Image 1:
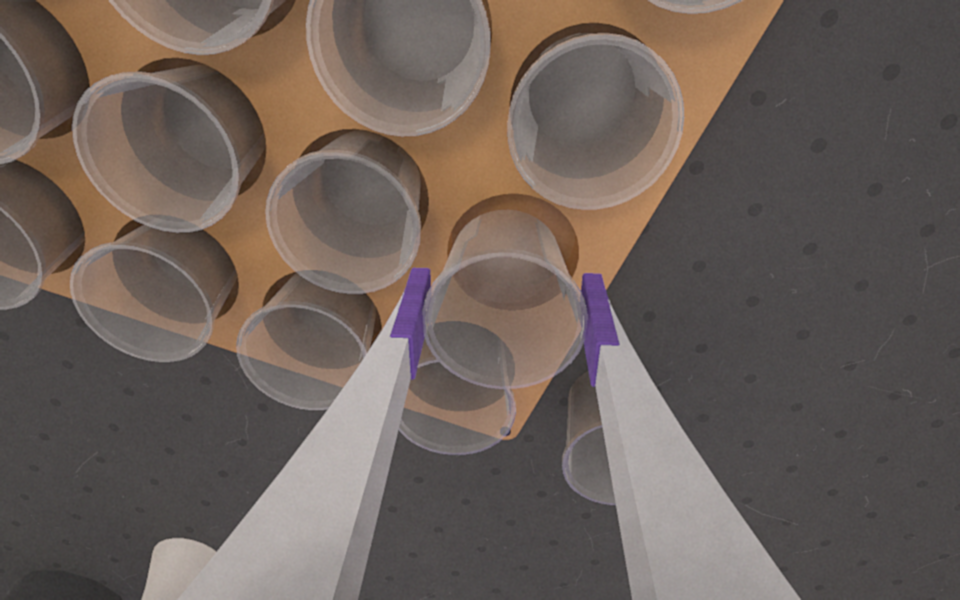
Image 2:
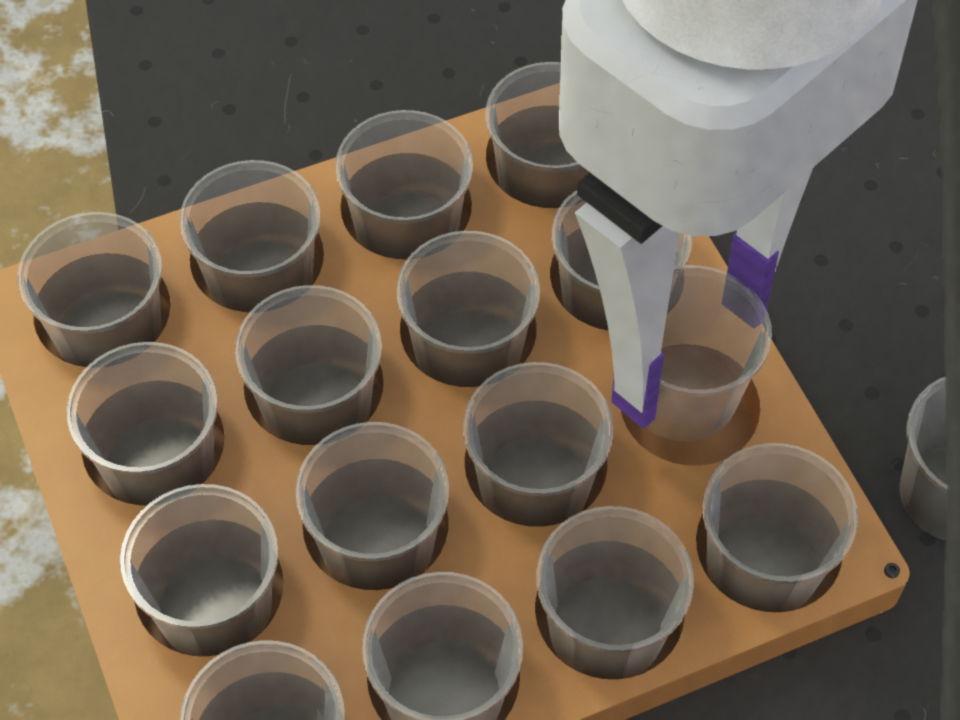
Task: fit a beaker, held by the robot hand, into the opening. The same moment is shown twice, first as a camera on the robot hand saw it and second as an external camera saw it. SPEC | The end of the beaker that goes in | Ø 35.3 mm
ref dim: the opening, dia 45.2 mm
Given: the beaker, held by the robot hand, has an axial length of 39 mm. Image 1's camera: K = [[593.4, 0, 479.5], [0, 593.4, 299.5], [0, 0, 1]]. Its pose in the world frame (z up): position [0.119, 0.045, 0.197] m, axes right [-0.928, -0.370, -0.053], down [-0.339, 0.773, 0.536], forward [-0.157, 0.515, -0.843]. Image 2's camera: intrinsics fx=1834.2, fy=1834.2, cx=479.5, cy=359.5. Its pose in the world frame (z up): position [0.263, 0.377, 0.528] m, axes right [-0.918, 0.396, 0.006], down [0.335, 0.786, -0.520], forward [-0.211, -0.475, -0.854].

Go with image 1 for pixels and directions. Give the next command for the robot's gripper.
It's lined up and straight, so guide it straight in.
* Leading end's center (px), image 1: (505, 258)
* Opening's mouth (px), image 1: (512, 255)
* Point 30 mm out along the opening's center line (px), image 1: (512, 302)
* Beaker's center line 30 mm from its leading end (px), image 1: (504, 308)
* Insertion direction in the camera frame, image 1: [0.05, -0.54, 0.84]
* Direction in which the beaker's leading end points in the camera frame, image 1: [0.05, -0.54, 0.84]
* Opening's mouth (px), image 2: (690, 403)
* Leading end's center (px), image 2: (682, 392)
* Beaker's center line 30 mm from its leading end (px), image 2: (692, 342)
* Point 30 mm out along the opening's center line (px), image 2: (700, 355)
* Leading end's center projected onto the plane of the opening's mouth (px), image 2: (679, 403)
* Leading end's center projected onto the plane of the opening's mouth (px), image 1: (506, 249)
